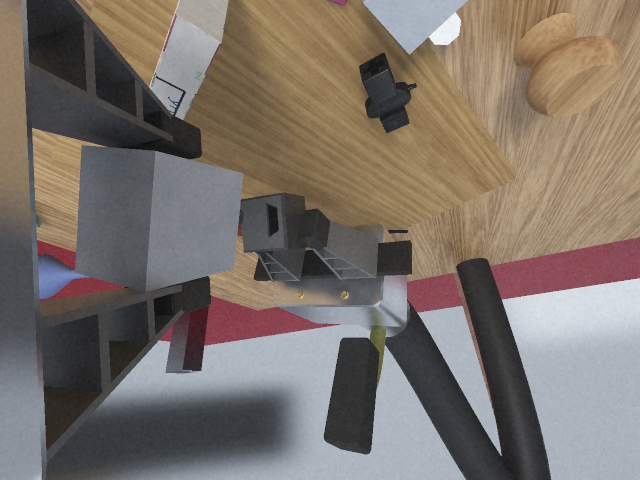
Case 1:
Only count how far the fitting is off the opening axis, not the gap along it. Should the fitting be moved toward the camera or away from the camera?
toward the camera

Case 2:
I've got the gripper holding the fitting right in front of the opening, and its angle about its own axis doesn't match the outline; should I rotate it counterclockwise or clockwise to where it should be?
Rotate it 13.2° counterclockwise.

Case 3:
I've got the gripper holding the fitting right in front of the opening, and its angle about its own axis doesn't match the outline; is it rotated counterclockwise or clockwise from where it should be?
It's rotated 13.2° clockwise from where it should be.

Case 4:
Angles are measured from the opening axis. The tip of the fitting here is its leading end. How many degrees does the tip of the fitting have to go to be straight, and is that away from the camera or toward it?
6.3°, toward the camera
